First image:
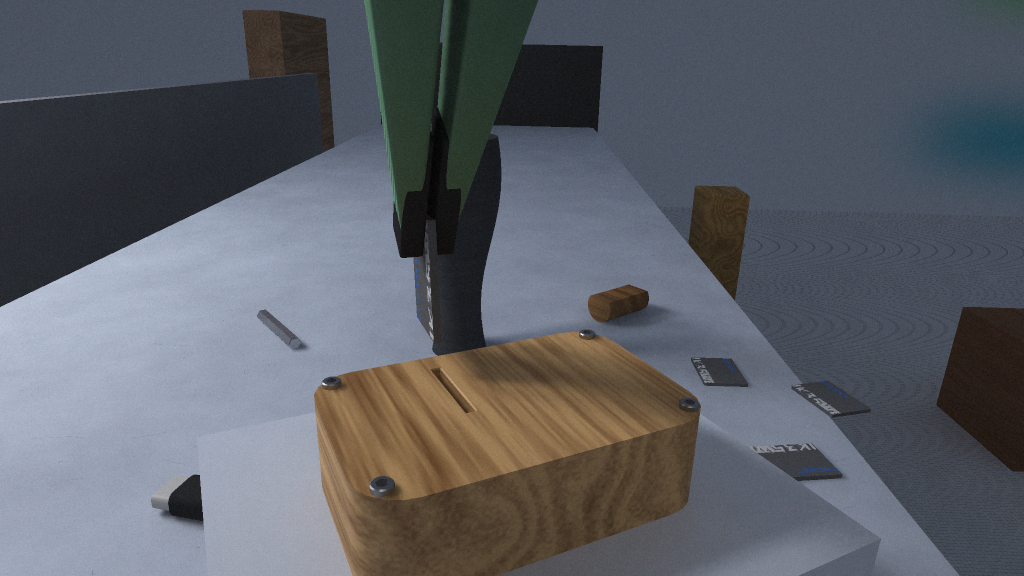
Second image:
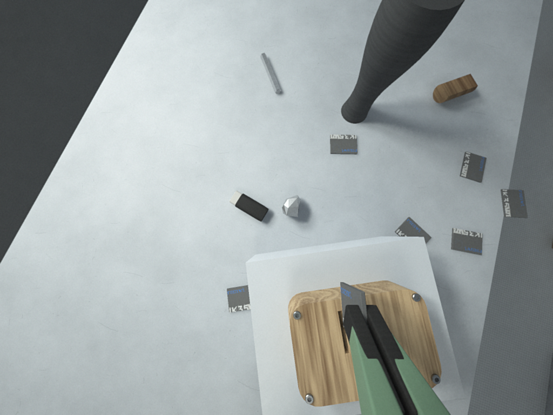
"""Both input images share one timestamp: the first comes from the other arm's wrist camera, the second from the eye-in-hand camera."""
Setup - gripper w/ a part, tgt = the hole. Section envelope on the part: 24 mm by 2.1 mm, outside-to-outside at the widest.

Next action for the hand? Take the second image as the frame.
Swing the part's back end 5° down in the image, pivoting on its leading end. Turn it 8° counterclockwise, as seen from its back end. Shift the part 2 mm right and 19 mm down in the image. Then push it straight in.
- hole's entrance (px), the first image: (452, 388)
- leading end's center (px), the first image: (428, 329)
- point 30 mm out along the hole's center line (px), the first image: (451, 276)
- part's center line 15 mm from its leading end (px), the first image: (425, 276)
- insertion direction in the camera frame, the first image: [-0.02, 0.94, 0.34]
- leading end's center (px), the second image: (343, 303)
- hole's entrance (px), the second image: (343, 332)
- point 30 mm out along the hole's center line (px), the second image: (364, 363)
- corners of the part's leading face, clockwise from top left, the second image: (340, 282), (343, 282), (346, 326), (343, 326)
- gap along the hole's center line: 9 mm
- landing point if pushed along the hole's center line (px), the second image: (339, 299)
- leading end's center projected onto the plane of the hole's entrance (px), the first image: (429, 357)
